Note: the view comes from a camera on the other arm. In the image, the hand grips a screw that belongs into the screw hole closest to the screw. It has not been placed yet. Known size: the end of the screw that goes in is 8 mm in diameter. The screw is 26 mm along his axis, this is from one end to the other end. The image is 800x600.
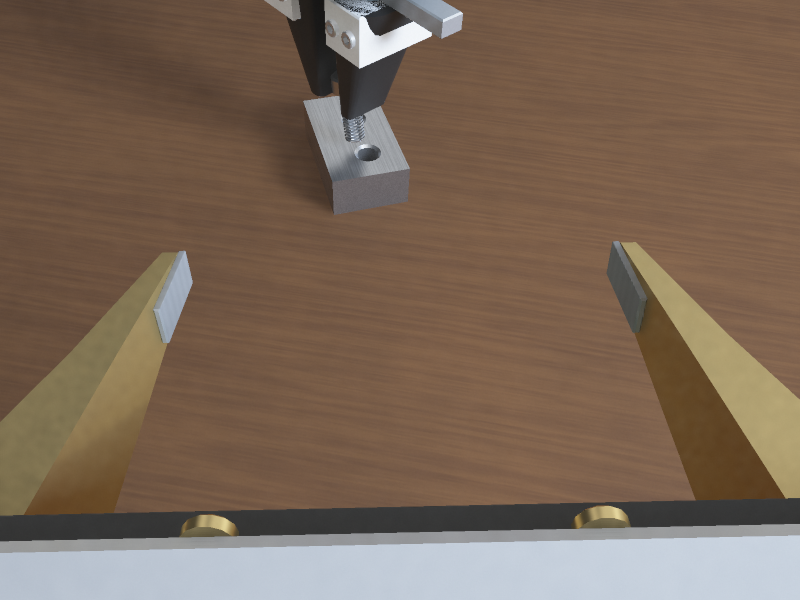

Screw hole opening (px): (367, 152)
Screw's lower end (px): (355, 137)
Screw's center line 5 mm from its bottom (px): (353, 126)
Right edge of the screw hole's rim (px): (378, 152)
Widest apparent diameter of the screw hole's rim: 21 px
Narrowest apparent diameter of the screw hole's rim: 14 px
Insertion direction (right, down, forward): [-0.04, 0.63, 0.78]
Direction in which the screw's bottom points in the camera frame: [0.07, 0.75, 0.66]
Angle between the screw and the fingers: 11 degrees
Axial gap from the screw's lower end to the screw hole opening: 5.4 mm
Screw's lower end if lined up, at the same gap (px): (367, 141)
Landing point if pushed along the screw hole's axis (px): (355, 149)
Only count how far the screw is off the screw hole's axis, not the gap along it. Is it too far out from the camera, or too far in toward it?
Too far out from the camera, 2.1 mm.
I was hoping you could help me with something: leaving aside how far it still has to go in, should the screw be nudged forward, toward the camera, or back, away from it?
forward
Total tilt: 11 degrees
